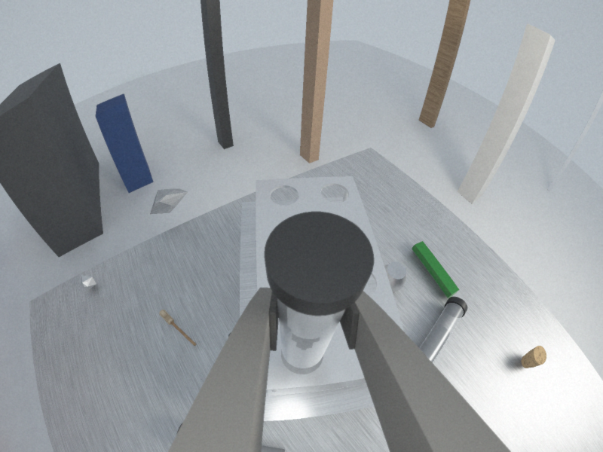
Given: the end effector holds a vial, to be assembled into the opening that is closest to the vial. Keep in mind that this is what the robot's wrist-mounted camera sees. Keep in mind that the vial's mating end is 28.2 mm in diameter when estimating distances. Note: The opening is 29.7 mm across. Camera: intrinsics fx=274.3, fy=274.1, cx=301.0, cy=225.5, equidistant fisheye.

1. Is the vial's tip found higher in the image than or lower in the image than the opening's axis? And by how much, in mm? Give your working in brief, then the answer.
Bottom at (302, 348), opening at (302, 354)
Gap along the axis ≈ 9.7 mm
Pushed straight in, it lands at (302, 351)
Its miss has a component of 2.1 px up in the image
Scale that way ≈ 1.35 px/mm
Offset = 2.1 / 1.35 = 1.6 mm
So: higher, 1.6 mm
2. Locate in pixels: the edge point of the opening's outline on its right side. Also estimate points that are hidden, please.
(323, 353)
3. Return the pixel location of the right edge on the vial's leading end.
(321, 348)
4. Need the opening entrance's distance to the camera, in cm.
19.8 cm
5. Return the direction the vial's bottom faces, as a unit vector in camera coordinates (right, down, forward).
[-0.04, 0.64, 0.76]
